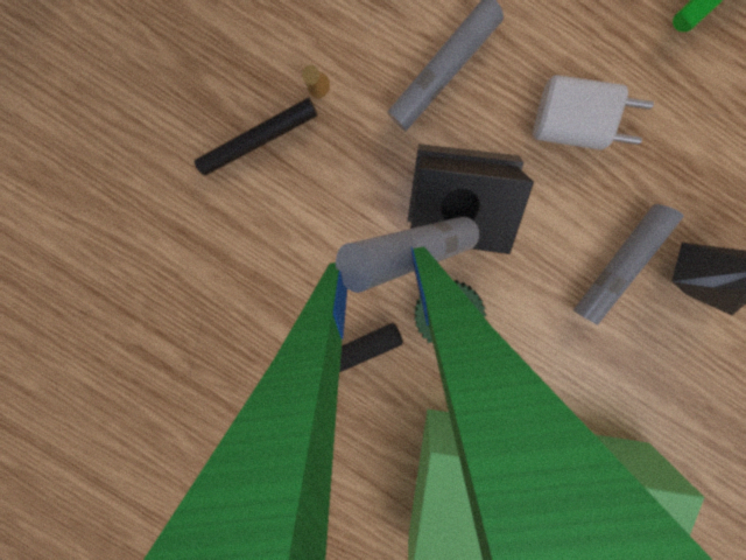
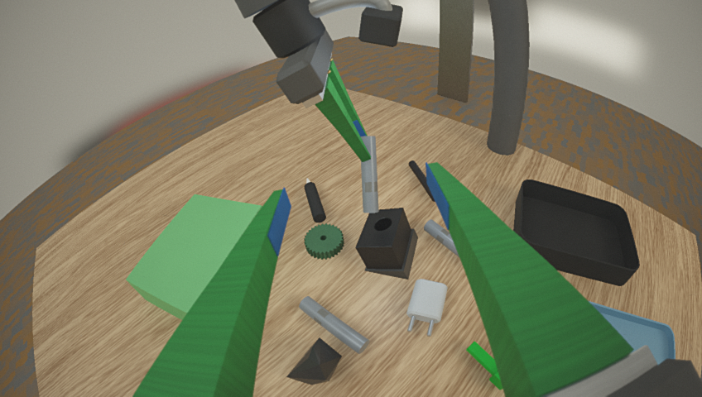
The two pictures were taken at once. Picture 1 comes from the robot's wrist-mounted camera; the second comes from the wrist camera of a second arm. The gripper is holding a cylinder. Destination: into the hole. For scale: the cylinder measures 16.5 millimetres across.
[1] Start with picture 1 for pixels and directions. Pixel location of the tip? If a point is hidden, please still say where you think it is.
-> [463, 234]
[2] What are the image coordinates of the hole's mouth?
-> [460, 208]
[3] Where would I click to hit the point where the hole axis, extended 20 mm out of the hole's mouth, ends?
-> [463, 221]
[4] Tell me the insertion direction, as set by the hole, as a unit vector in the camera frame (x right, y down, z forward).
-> [0.15, -0.50, 0.85]
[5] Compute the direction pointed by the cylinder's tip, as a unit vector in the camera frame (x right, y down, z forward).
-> [0.65, -0.24, 0.72]
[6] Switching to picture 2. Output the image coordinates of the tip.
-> [370, 211]
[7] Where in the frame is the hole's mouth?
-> [382, 223]
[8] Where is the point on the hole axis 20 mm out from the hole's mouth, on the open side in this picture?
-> [376, 210]
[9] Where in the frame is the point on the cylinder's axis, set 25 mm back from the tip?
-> [369, 187]
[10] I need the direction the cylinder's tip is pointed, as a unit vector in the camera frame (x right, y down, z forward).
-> [0.05, 0.99, 0.11]
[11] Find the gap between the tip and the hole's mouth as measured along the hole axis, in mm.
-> 20
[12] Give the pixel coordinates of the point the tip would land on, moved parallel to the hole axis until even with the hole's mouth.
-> [376, 225]
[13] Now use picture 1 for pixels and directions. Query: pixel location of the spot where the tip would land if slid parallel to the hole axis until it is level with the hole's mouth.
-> [460, 220]
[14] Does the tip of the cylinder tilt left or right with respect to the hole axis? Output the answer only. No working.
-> right
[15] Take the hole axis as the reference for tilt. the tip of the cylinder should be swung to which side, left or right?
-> left
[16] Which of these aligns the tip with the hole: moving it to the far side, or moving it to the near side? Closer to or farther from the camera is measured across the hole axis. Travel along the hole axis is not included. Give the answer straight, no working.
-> near side
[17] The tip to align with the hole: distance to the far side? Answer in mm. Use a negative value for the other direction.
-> -7
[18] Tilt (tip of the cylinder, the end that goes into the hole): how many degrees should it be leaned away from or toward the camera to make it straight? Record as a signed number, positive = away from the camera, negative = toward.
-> -21°
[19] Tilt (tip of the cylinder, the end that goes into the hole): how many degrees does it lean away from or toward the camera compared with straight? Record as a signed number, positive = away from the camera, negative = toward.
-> 21°
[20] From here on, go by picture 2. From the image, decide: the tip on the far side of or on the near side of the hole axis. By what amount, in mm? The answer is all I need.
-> 2 mm to the far side
